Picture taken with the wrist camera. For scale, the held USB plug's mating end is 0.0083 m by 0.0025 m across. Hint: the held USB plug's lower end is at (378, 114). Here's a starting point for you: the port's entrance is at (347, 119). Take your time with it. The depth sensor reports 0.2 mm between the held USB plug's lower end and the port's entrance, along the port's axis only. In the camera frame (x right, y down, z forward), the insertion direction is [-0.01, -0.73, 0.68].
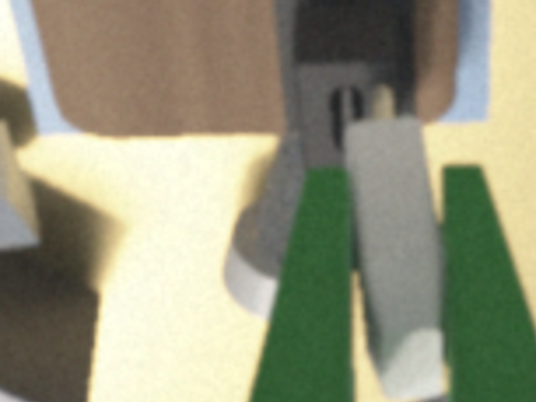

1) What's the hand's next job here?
Swing the held USB plug's back end 4 degrees to the left, pivoting on its tip. Move the held USB plug 3.0 mm to the left and 0.8 mm further from the camera. Then guide it straight in.
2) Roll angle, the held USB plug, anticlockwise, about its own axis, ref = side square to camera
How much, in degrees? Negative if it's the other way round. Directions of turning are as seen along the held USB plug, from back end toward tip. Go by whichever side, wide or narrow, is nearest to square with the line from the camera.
-4
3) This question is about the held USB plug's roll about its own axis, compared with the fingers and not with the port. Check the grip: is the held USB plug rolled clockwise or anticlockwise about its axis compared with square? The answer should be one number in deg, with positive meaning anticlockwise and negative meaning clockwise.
0
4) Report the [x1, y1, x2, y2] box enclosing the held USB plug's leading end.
[364, 83, 392, 144]
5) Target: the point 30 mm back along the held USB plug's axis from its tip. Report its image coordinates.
(411, 365)
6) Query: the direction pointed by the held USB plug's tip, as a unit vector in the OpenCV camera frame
[-0.09, -0.73, 0.68]
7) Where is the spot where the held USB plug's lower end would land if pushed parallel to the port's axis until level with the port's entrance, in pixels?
(378, 113)
